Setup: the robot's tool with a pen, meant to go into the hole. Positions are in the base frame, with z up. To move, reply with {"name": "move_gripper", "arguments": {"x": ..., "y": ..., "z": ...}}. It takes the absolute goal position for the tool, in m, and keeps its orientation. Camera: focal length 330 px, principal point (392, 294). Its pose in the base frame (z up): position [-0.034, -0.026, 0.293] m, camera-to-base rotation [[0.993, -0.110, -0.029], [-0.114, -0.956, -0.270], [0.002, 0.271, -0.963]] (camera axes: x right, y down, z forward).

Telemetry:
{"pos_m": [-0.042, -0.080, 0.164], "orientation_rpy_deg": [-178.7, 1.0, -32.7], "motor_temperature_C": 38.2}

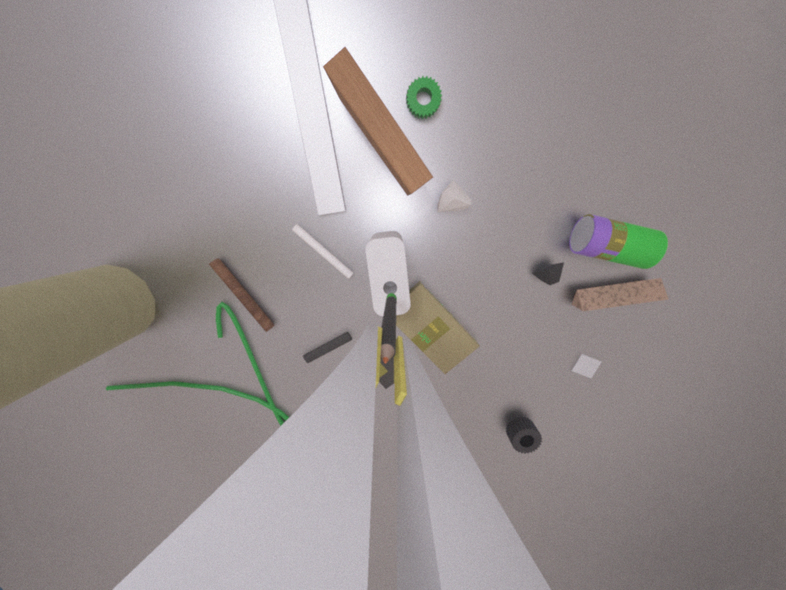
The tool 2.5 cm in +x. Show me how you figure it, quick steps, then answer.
Now at [-0.042, -0.080, 0.164]
Move by [0.025, 0.000, 0.000]
x: -0.042 + 0.025 = -0.017
y: -0.080 + 0.000 = -0.080
z: 0.164 + 0.000 = 0.164
=> {"name": "move_gripper", "arguments": {"x": -0.017, "y": -0.080, "z": 0.164}}
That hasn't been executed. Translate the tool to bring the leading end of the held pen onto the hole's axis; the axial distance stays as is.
{"name": "move_gripper", "arguments": {"x": -0.043, "y": -0.079, "z": 0.164}}
